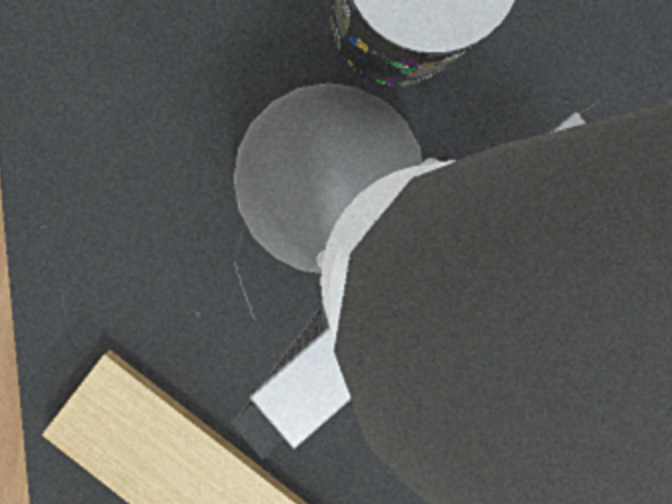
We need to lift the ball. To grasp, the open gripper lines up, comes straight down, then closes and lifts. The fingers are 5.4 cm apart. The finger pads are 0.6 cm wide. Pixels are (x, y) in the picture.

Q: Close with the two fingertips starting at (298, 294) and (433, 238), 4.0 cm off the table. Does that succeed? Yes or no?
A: No
